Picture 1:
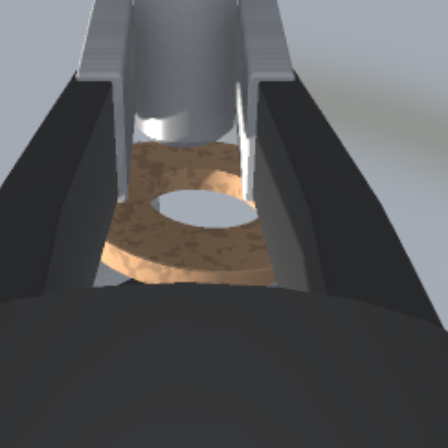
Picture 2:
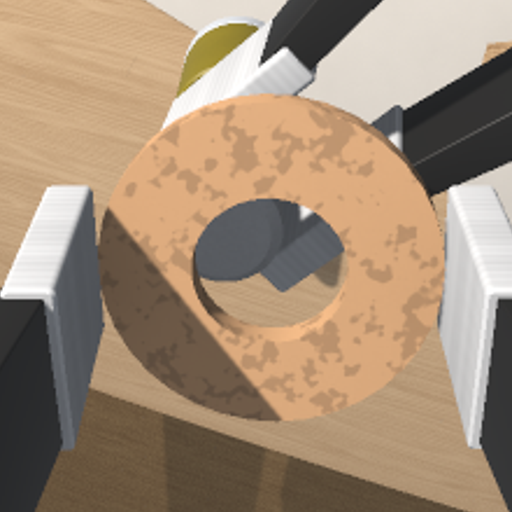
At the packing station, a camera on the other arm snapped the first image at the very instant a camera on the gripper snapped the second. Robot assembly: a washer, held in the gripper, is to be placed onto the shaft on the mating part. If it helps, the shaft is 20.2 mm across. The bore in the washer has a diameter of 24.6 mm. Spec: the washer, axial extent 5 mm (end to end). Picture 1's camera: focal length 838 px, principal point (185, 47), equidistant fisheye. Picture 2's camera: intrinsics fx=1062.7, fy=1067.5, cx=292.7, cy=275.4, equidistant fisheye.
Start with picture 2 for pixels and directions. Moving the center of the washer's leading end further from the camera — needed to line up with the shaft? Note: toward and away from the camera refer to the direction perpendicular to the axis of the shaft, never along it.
yes

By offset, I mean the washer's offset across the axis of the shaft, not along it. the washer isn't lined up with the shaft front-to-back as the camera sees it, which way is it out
forward, toward the camera

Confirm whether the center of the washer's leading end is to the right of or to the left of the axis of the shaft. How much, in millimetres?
8.1 mm right
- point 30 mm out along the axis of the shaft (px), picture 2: (216, 329)
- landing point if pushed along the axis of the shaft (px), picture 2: (271, 227)
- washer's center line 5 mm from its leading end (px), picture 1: (203, 217)

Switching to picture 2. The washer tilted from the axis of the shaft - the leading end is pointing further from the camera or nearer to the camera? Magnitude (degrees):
4° further
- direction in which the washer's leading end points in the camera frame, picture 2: [0.04, -0.42, 0.91]
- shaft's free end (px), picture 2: (223, 236)

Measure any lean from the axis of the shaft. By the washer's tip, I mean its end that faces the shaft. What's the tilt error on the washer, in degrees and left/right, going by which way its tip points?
4° right

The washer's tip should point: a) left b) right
a
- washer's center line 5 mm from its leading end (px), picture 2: (269, 272)
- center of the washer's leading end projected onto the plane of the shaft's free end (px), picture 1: (206, 145)
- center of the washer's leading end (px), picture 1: (206, 196)
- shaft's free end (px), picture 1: (185, 130)
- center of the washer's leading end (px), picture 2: (271, 259)

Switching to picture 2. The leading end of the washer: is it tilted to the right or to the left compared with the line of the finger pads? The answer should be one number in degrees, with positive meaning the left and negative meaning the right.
-3
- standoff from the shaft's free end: 11.5 mm
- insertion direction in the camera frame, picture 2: [-0.02, -0.48, 0.88]
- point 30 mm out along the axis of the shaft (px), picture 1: (185, 253)

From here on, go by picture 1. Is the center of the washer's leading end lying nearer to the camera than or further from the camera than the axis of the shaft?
nearer

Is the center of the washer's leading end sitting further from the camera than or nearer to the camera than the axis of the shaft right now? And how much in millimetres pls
7.1 mm nearer
